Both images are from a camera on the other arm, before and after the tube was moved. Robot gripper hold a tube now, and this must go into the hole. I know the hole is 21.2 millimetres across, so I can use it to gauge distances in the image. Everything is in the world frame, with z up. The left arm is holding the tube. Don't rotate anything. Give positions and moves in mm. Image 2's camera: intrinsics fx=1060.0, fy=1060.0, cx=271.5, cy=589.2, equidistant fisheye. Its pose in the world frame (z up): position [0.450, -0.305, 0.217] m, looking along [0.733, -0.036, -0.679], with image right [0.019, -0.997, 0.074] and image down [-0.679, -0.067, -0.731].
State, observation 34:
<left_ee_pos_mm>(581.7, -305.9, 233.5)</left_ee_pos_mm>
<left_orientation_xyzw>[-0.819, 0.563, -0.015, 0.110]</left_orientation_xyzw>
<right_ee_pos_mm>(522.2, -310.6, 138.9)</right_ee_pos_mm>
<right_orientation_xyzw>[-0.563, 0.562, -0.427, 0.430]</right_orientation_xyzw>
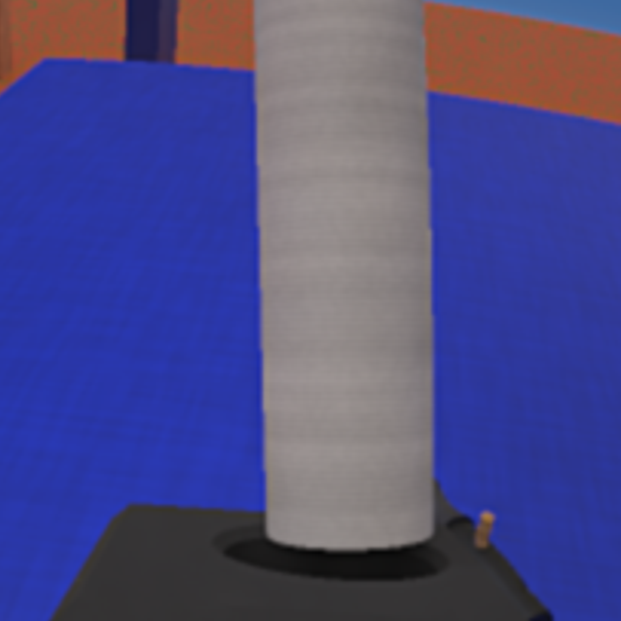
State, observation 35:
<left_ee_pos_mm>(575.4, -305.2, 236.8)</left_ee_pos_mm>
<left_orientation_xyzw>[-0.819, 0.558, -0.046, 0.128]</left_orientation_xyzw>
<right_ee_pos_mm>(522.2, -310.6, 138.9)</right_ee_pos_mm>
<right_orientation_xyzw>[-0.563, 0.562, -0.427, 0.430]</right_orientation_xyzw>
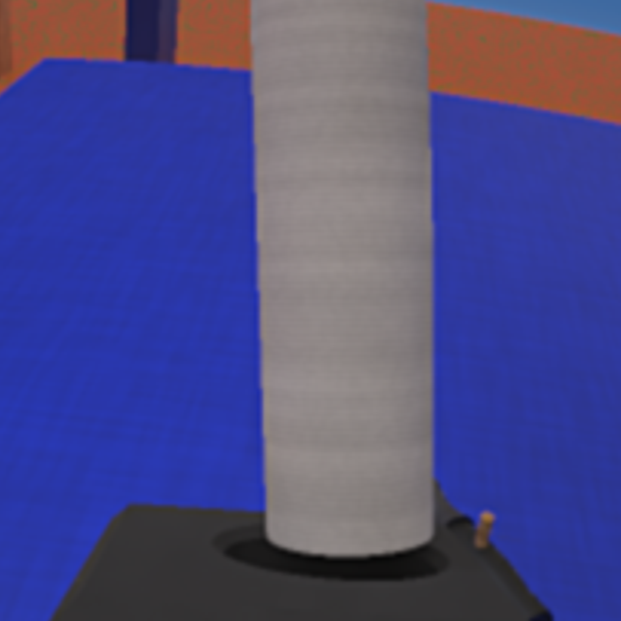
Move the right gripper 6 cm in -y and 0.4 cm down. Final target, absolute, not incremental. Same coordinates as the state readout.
(522.2, -370.6, 134.9)
